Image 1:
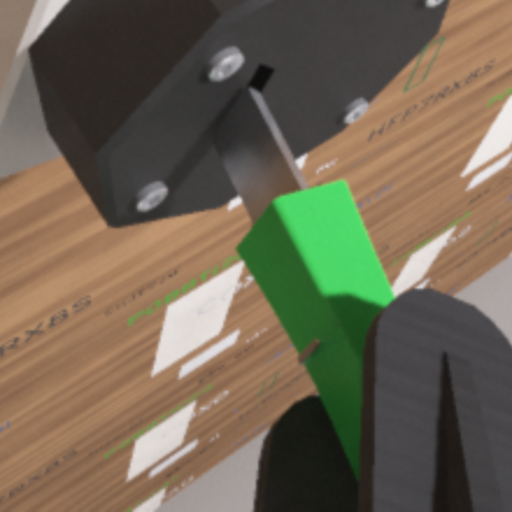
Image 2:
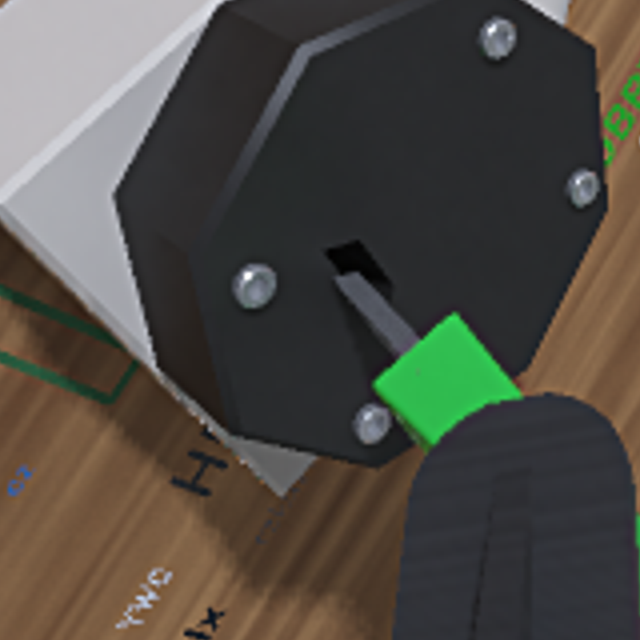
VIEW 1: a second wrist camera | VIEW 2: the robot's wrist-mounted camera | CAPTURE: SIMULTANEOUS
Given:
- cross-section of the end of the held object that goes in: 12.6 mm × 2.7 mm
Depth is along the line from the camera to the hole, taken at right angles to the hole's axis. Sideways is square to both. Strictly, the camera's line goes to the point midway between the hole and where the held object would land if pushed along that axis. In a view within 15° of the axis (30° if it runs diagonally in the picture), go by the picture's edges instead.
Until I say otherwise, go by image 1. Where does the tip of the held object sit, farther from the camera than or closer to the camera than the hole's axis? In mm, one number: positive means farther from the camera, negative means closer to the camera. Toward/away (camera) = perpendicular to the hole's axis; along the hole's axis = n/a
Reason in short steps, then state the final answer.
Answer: Image 1: tip at (237, 110), hole at (250, 95)
Image 2: tip at (363, 299), hole at (365, 276)
Let g be the gap along the axis, d the offset away from image 1's camera, and s the offset to the right in image 1
s ≈ -2.6 mm
In image 1 it looks 0.6 mm out along the axis: 0.94 g + 0.35 d = 0.6
In image 2 it looks 2.3 mm across the axis (down is positive): -0.45 d - 0.89 s = 2.3
Solving: g = 0.6 mm, d = 0.0 mm
Answer: 0.0
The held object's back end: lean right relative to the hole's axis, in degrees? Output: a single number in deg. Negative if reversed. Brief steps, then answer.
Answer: Tip at (237, 110)
30 mm back along its center line: (339, 311)
If it were straight, that would be at (369, 294)
The difference has a component of 34.2 px left
At about 8.29 px/mm, that's 34.2 / 8.29 = 4.1 mm
Its back end leans asin(4.1 / 30) = 8° that way, so its tip points right
Answer: -8
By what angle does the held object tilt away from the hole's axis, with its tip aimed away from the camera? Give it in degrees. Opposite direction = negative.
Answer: 3
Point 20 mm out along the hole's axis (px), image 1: (337, 213)
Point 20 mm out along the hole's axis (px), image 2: (472, 350)
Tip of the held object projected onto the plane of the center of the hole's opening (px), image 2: (361, 297)
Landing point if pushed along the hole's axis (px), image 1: (234, 107)
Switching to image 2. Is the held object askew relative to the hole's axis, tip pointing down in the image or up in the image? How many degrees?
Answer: Up, 9°
